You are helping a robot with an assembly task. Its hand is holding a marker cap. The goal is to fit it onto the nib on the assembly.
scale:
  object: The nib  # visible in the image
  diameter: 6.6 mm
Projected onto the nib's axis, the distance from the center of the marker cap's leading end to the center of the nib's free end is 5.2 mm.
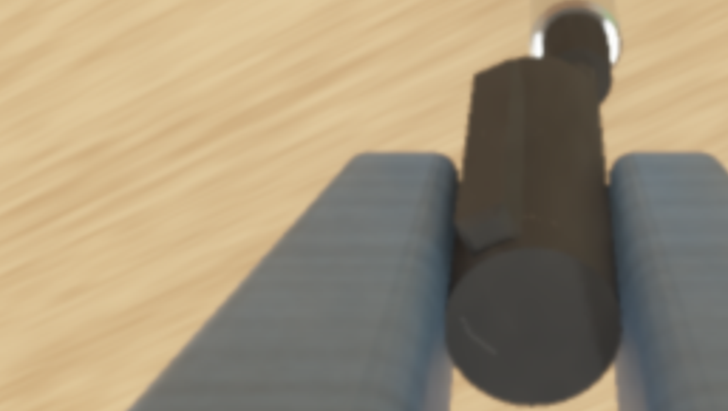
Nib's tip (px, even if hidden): (580, 106)
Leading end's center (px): (535, 115)
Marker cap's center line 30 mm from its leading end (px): (533, 282)
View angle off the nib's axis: 20°
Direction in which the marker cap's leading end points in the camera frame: [0.01, -0.36, 0.93]
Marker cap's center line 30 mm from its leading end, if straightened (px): (535, 282)
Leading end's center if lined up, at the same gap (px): (582, 128)
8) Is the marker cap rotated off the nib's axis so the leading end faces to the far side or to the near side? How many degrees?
0°
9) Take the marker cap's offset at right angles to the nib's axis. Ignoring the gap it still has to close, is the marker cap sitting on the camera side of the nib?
Yes
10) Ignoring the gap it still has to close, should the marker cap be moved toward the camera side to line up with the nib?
No
